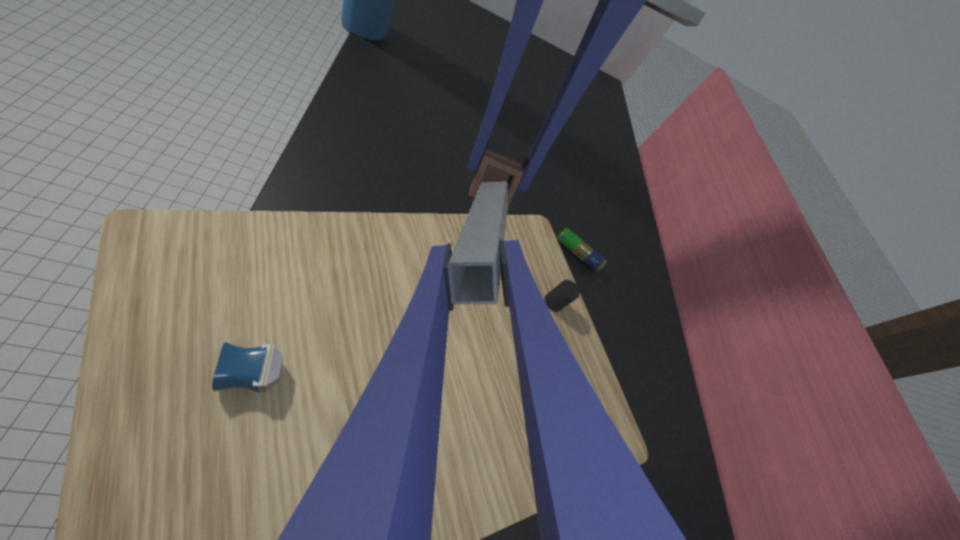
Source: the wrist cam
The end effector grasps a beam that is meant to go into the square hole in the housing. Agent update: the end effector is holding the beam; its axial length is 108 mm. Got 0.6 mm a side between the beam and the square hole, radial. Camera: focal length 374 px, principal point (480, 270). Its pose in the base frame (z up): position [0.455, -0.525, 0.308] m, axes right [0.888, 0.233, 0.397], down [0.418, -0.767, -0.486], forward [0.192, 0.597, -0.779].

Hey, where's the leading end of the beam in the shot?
(494, 195)
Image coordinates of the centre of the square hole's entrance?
(496, 184)
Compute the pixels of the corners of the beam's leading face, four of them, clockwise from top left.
(480, 182), (507, 181), (508, 207), (482, 208)
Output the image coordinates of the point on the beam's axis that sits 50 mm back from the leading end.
(487, 223)
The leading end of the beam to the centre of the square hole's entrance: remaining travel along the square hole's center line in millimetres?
Hard to tell when looking along the axis: roughly 7 to 31 mm. A look from the side would settle it.
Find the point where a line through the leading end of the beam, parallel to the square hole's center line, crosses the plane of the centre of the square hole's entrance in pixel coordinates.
(494, 189)
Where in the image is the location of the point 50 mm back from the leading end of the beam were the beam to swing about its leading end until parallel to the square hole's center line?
(495, 226)
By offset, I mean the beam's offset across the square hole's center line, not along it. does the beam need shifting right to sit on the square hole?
yes
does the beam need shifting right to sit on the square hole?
yes
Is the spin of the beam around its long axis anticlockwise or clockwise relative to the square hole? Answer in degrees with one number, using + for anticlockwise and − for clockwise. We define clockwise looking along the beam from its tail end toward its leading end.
+25.3
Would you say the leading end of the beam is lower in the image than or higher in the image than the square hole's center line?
Lower
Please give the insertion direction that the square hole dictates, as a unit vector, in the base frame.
[0.00, 0.89, -0.46]
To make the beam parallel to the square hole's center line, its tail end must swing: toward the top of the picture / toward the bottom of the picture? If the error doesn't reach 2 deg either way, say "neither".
neither
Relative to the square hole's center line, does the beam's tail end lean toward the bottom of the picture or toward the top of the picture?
Up
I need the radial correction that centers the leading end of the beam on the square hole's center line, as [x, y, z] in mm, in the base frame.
[-0.5, 1.4, 2.7]
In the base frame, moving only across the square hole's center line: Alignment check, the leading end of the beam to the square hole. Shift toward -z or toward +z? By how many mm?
+z, 2.7 mm
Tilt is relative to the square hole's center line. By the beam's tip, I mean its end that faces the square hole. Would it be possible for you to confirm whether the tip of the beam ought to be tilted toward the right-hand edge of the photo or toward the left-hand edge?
It ought to be tilted toward the left-hand edge.
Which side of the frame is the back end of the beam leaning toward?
Left
